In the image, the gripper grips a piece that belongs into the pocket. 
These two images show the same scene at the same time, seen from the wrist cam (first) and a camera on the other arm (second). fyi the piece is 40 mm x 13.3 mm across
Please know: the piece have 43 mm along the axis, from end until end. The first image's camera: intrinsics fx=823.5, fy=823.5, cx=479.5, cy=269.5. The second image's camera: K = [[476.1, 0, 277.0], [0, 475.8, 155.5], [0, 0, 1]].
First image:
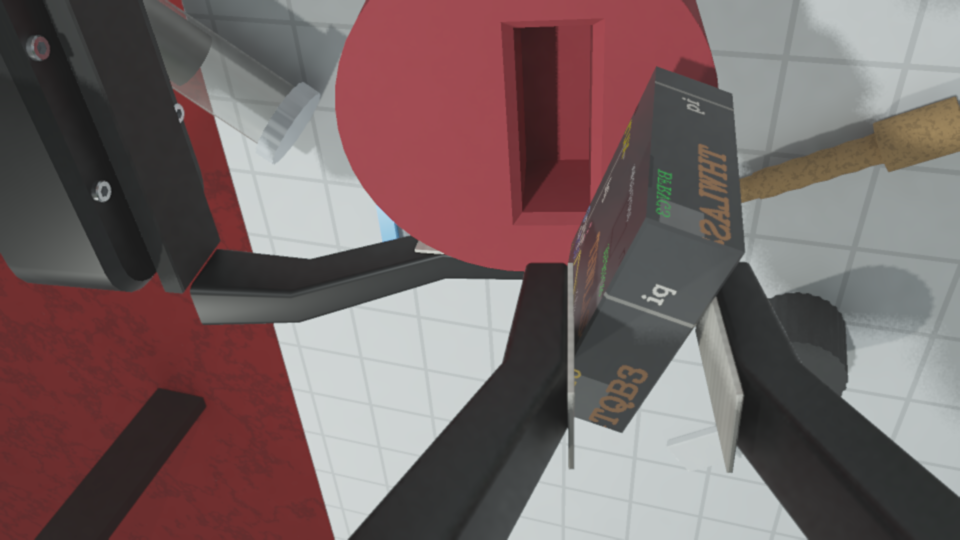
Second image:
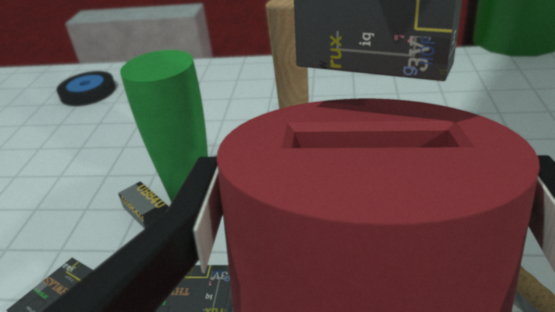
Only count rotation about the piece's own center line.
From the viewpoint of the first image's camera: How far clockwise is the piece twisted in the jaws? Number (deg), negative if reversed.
20
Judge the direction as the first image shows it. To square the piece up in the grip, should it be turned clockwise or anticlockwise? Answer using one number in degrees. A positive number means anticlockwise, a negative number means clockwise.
20
